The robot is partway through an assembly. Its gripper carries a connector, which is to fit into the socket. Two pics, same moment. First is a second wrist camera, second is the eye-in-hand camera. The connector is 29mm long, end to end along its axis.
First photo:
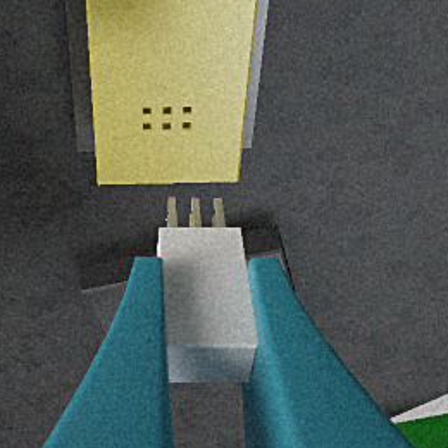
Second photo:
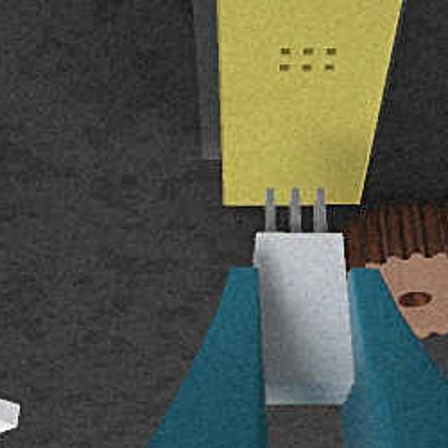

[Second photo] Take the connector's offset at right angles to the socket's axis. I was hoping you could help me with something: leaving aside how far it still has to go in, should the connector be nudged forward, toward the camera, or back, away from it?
forward
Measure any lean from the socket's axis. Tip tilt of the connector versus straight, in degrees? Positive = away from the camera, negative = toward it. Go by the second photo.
-3°
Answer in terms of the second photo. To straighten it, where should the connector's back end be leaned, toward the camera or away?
It should be leaned toward the camera.
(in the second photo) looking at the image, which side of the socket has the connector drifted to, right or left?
left
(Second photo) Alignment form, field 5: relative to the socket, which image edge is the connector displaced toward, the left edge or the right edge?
Left edge
